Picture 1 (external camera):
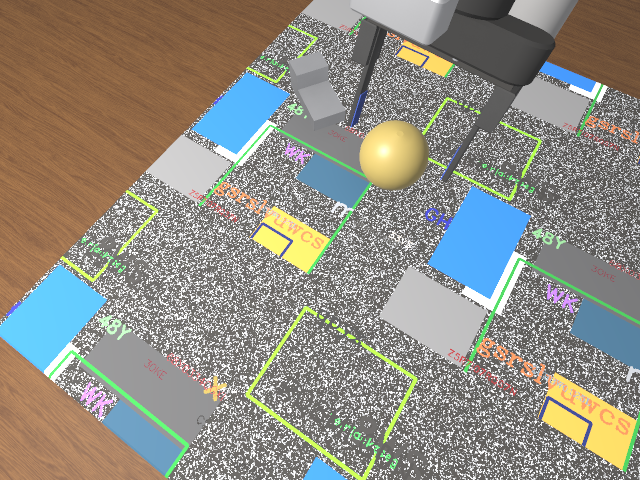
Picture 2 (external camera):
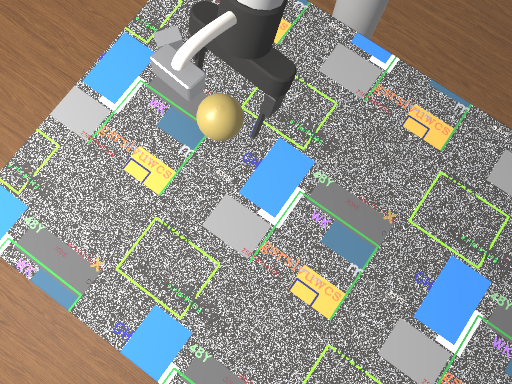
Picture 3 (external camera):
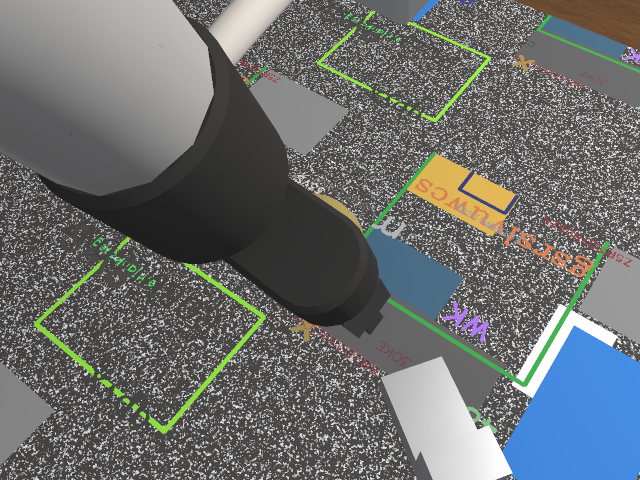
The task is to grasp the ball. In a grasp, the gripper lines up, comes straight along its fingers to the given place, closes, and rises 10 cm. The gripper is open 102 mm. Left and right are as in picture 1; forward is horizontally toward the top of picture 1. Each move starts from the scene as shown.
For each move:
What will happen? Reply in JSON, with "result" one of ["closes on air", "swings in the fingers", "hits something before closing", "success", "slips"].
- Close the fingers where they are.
{"result": "success"}
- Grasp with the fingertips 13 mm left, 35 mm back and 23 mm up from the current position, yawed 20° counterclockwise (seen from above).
{"result": "slips"}
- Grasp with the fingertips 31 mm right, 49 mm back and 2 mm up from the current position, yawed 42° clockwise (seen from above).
{"result": "hits something before closing"}
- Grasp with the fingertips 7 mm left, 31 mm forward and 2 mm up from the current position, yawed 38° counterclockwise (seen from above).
{"result": "closes on air"}
